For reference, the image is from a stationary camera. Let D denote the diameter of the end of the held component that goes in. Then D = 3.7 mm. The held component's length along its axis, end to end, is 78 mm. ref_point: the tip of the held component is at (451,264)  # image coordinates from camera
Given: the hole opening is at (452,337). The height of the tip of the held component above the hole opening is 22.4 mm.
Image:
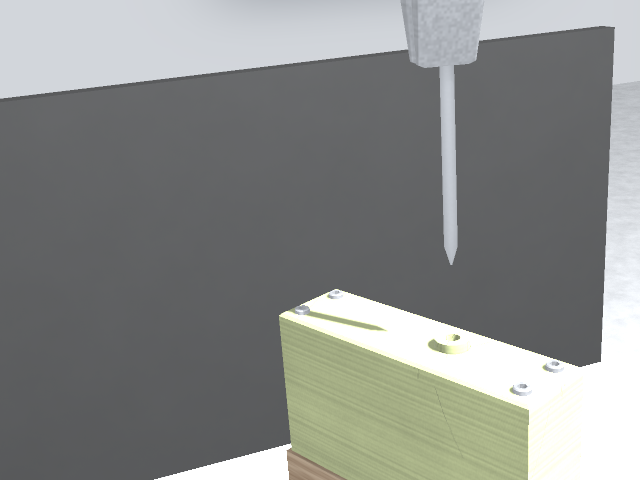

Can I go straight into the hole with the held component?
Yes. It's lined up and straight, so slide it straight in.
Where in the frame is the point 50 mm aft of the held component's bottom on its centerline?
(447,85)
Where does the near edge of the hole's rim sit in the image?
(452,341)
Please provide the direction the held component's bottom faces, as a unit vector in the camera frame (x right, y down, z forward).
[0.07, 0.94, 0.34]
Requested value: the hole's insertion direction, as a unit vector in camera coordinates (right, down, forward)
[0.07, 0.94, 0.33]
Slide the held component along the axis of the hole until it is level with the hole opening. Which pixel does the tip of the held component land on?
(452,337)
